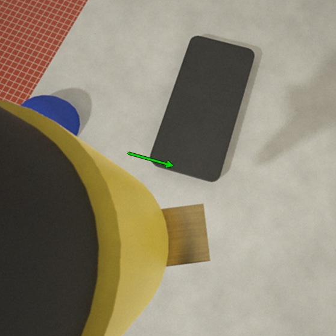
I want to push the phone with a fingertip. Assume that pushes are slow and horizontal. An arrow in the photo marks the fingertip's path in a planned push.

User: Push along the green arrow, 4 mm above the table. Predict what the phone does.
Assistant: It slides, and turns counterclockwise by about 15° (seen from above).

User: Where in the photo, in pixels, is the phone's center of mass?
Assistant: (204, 105)

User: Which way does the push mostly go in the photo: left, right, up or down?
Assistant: right

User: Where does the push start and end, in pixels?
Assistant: From (128, 153) to (171, 165)
